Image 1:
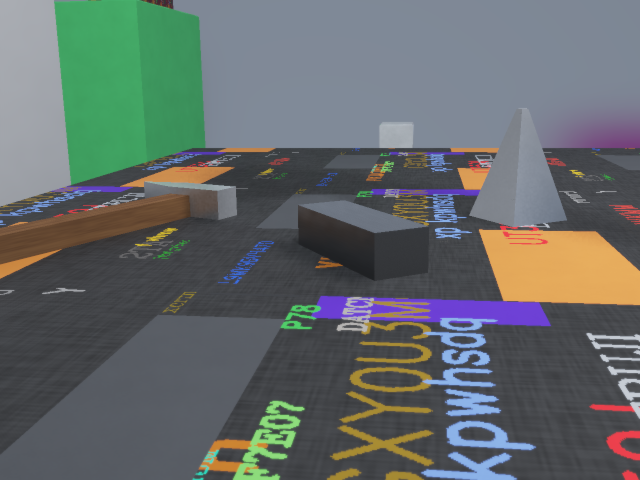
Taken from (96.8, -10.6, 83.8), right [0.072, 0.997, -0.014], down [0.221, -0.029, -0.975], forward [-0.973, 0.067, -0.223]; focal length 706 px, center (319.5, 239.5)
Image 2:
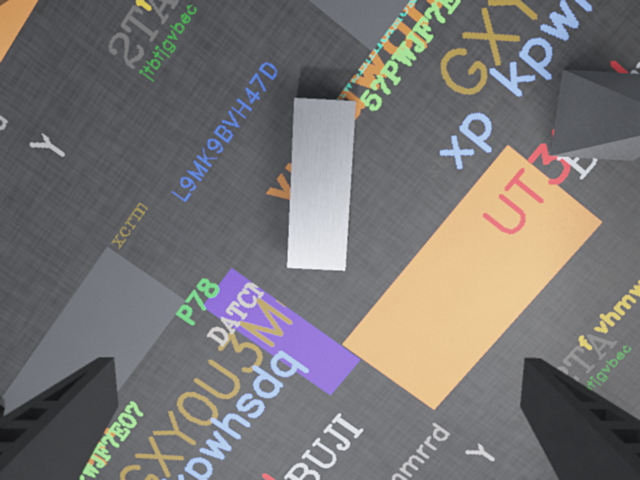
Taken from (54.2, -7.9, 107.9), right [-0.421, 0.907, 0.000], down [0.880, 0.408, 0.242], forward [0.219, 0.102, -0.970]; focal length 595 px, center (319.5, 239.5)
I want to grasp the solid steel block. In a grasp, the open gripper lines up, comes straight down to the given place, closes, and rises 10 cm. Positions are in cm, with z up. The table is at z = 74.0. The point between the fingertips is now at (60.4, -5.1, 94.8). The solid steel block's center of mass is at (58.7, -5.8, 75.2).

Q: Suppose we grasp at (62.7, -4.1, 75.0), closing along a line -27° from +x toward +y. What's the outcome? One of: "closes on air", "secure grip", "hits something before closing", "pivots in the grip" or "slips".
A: slips
